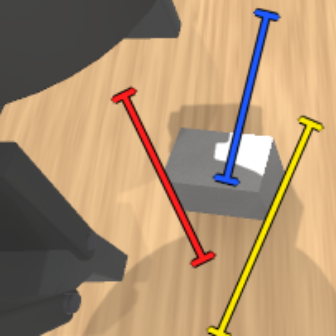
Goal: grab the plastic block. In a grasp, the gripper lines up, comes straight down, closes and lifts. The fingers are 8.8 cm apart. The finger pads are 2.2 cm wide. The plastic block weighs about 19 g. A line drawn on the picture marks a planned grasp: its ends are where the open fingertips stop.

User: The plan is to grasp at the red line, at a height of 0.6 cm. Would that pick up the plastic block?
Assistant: No.
